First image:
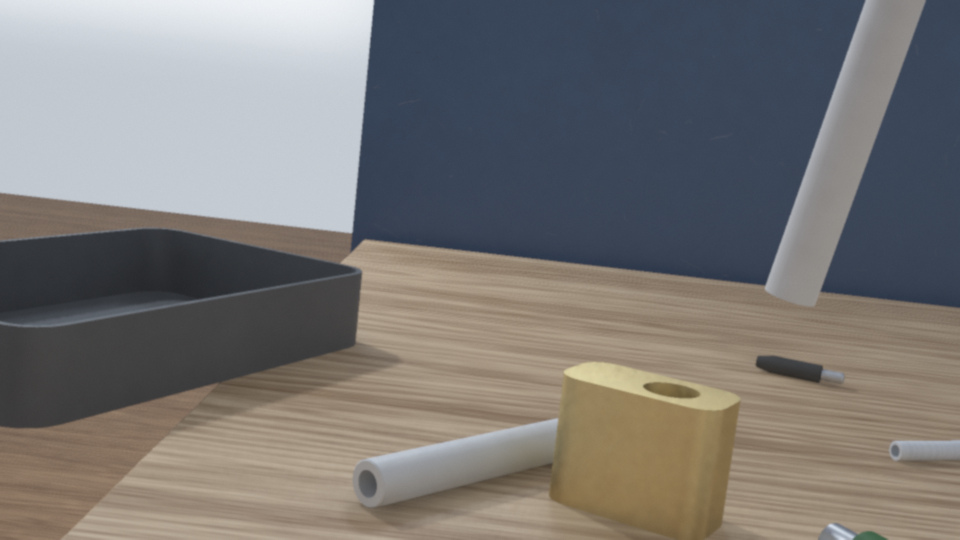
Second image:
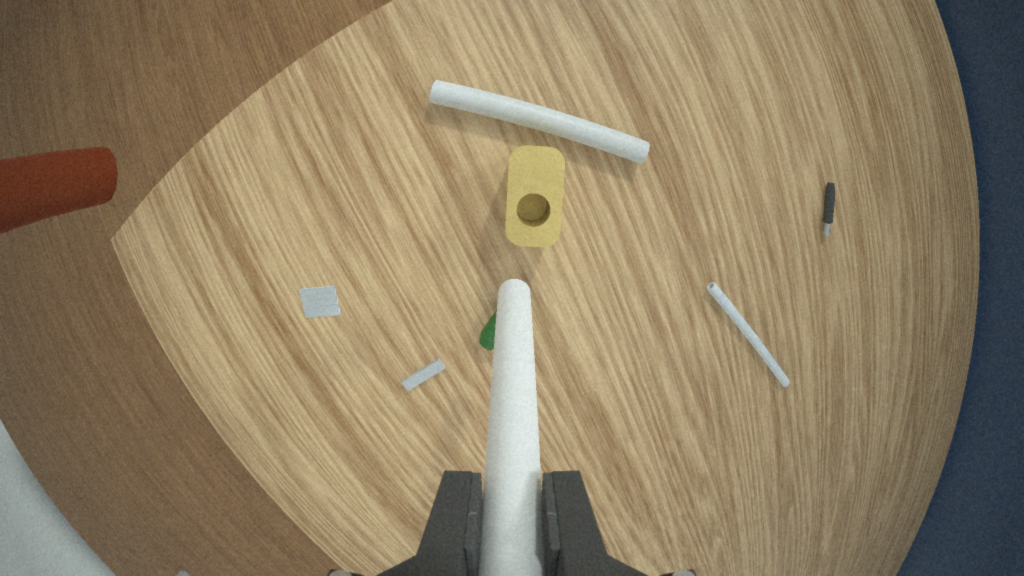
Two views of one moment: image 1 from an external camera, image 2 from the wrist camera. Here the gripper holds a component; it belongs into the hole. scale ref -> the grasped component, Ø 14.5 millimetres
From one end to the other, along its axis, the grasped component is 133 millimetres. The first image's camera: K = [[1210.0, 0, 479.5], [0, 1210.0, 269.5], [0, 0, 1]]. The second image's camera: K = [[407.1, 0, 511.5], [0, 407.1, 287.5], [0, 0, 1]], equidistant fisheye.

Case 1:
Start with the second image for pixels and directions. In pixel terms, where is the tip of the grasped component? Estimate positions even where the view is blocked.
(514, 293)
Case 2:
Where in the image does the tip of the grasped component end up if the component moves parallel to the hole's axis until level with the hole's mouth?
(514, 271)
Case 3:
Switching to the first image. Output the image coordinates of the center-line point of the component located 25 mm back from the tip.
(819, 213)
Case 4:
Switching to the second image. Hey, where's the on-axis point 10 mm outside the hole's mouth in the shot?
(534, 212)
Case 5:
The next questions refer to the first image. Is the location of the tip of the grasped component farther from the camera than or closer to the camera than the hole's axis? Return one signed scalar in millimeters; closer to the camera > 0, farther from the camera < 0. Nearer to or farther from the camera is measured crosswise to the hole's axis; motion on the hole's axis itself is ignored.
18.4
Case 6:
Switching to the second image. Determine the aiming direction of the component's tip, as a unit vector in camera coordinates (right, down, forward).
[0.01, -0.47, 0.88]
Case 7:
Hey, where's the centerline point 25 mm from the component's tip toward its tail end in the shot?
(514, 323)
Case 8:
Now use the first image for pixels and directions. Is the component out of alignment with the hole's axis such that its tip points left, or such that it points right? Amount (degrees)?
10.2 degrees left
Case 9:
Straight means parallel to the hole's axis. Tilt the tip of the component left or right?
Right
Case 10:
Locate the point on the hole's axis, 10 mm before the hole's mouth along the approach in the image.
(676, 358)
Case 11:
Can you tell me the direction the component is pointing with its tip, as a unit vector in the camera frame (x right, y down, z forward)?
[-0.27, 0.93, 0.25]
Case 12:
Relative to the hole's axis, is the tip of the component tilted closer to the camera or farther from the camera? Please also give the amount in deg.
3.2 degrees farther
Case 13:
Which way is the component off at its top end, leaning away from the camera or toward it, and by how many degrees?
Toward the camera, 3.2°
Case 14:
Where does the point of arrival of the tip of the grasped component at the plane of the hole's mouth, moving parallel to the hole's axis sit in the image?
(770, 422)
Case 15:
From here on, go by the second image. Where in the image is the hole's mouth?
(533, 210)
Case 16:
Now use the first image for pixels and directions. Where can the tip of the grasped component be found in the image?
(789, 296)
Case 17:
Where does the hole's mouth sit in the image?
(671, 390)
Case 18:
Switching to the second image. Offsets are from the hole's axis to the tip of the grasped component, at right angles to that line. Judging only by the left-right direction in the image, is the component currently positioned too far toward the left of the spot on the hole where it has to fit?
Yes
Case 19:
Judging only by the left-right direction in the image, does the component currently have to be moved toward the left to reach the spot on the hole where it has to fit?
No
